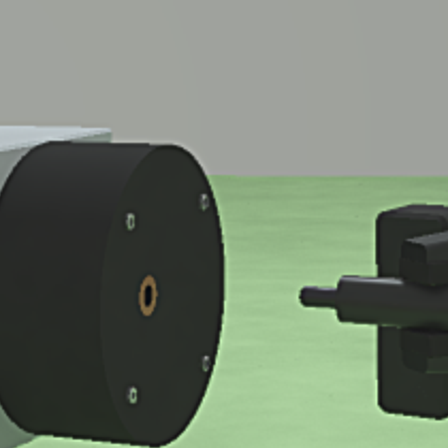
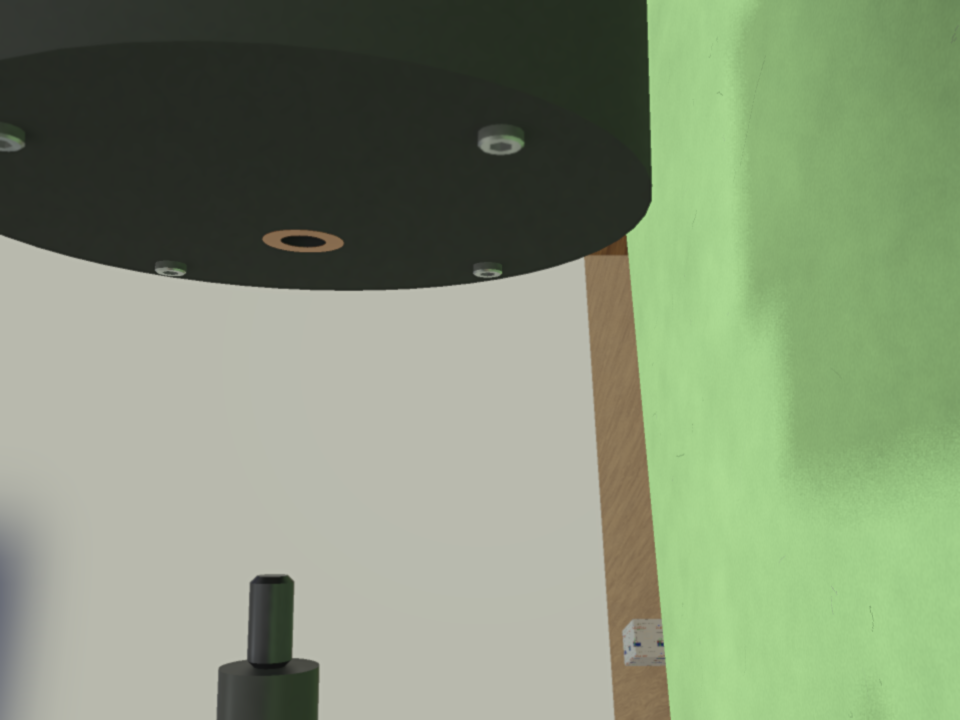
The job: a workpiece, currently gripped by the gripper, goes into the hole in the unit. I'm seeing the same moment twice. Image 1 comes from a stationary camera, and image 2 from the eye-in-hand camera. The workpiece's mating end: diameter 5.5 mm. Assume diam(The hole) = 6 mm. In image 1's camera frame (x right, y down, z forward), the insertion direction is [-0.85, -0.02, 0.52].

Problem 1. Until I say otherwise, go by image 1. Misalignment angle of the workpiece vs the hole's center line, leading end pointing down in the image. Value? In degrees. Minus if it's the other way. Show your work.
Leading end at (301, 296)
30 mm back along its center line: (416, 303)
If it were straight, that would be at (416, 303)
The difference has a component of 0.0 px down in the image
At about 4.02 px/mm, that's 0.0 / 4.02 = 0.0 mm
Its back end leans asin(0.0 / 30) = 0° that way
So: 0
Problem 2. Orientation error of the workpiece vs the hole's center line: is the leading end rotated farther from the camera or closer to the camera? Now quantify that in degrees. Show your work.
If it were straight, the workpiece would be seen about 70° from end-on
It's seen about 70° from end-on
Its back end leans 70 - 70 = 0°
So: 0 degrees
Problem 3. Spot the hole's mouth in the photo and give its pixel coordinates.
(148, 295)
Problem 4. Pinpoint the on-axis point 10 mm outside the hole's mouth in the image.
(182, 298)
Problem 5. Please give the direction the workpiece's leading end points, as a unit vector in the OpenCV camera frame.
[-0.85, -0.02, 0.52]
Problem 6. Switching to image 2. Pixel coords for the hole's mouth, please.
(303, 241)
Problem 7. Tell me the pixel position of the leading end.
(272, 575)
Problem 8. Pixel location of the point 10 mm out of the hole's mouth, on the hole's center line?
(301, 315)
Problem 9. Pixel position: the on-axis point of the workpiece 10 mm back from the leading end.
(269, 657)
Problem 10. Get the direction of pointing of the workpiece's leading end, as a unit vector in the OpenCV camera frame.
[0.00, -0.99, 0.14]
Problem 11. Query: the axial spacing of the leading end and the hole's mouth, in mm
43.1
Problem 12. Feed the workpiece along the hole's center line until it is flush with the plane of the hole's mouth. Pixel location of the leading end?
(283, 240)
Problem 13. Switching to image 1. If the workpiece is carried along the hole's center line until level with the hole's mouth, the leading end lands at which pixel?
(148, 285)
